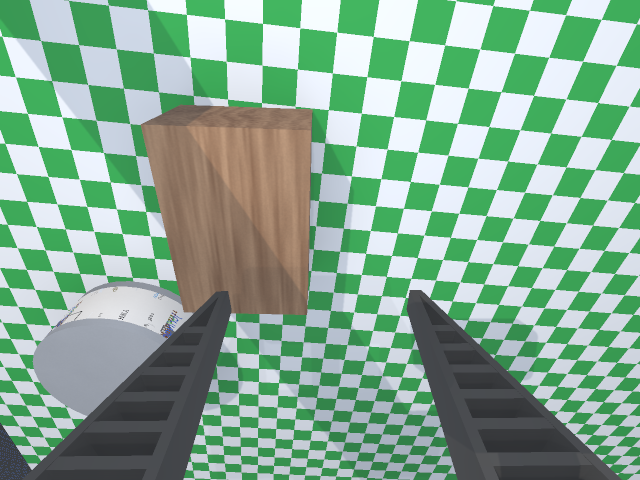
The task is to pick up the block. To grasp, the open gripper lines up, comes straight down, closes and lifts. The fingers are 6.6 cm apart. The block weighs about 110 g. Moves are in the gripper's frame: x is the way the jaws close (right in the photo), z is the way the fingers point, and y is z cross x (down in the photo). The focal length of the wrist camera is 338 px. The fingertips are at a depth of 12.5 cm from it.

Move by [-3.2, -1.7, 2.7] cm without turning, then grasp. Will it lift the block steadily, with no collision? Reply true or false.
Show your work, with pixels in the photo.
Open fingertips: [160, 227] and [320, 226]
Their height above the table: 3.3 cm
Way in: clear.
The fingers overlap it by 0.6 cm from their tips.
Width at the pads: 5.6 cm
Once gripped, the pads press on it head-on.
Weight: about 110 g
Center of mass: [246, 213], 0.1 cm horizontally from the middle of where it's gripped
The pads can hold that.
Answer: true

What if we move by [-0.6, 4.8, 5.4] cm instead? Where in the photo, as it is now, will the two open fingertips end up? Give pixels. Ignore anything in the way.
[252, 301] and [366, 300]

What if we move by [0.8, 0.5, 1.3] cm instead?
[257, 289] and [418, 288]
